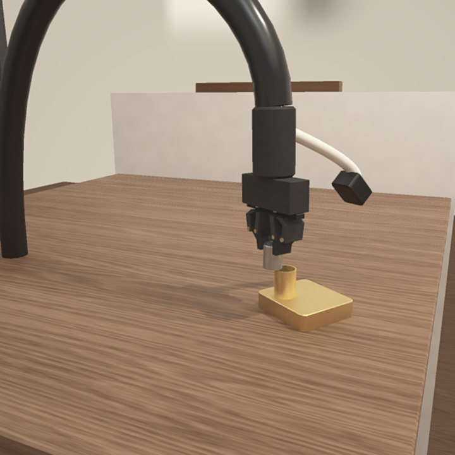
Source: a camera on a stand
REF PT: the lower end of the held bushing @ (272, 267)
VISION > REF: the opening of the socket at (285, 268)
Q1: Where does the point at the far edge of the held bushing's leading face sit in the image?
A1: (272, 263)
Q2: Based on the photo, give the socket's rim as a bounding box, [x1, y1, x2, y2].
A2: [275, 265, 295, 272]
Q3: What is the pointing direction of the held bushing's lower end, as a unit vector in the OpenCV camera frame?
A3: [-0.01, 0.96, 0.28]
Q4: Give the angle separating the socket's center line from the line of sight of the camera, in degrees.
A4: 71 degrees
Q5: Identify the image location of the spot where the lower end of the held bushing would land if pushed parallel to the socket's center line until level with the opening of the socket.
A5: (272, 268)
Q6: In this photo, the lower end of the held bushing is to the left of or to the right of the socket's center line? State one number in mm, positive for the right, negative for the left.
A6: -15.1
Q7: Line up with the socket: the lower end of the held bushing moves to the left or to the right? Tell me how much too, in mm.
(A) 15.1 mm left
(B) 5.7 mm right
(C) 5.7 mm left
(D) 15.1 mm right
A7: D
